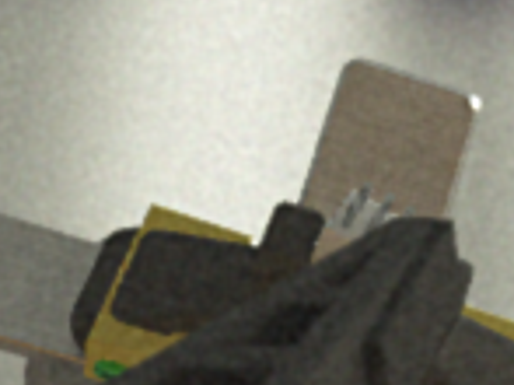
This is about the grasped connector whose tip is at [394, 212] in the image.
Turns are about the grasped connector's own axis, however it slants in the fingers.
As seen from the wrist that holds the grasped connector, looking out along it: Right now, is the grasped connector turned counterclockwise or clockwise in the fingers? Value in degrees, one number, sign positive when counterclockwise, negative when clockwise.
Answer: 12
